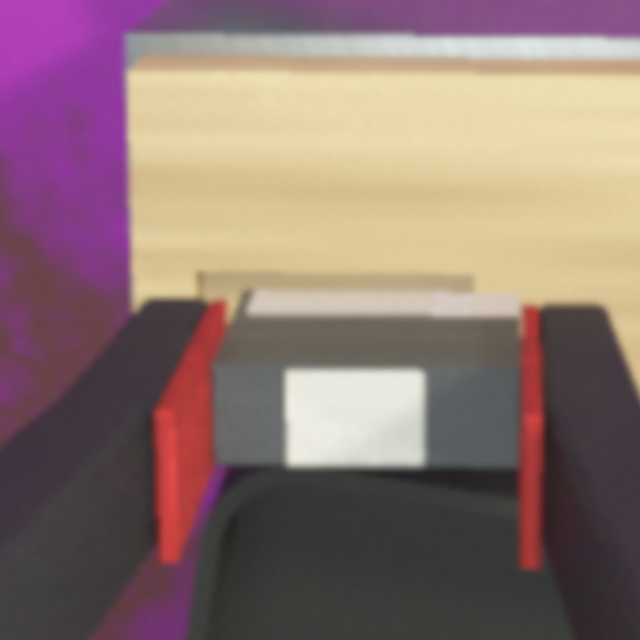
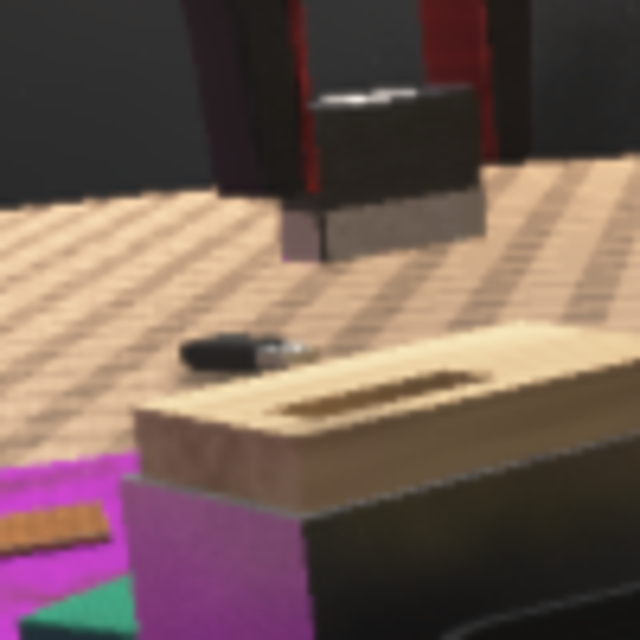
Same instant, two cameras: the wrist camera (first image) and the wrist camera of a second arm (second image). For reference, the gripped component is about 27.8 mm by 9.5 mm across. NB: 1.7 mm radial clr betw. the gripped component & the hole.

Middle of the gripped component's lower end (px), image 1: [381, 335]
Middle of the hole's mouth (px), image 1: [335, 327]
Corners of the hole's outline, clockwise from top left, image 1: [195, 270], [473, 274], [473, 384], [198, 380]
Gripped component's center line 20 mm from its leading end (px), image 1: [367, 413]
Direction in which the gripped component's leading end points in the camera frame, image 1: [0.00, -0.18, 0.98]
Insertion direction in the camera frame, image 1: [0.02, -0.17, 0.99]
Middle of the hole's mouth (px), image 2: [383, 393]
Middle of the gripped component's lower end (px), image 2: [386, 249]
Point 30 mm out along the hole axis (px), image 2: [362, 174]
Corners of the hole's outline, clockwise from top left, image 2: [261, 410], [447, 369], [503, 377], [315, 420]
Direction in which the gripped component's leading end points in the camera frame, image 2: [0.07, 0.92, 0.38]
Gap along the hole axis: 18 mm
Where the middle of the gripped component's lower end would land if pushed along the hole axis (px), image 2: [398, 381]
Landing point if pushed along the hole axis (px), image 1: [393, 280]

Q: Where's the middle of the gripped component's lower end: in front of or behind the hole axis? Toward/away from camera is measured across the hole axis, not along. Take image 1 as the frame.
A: In front

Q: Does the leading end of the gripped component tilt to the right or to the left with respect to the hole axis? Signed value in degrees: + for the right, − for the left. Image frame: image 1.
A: -1

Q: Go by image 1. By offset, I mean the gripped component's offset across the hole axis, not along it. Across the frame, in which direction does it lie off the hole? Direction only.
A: right

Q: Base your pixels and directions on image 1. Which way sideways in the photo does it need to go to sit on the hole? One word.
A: left

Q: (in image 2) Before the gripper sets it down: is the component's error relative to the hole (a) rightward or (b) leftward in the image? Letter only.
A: a

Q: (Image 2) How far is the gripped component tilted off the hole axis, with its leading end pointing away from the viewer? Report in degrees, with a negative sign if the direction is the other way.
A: 0
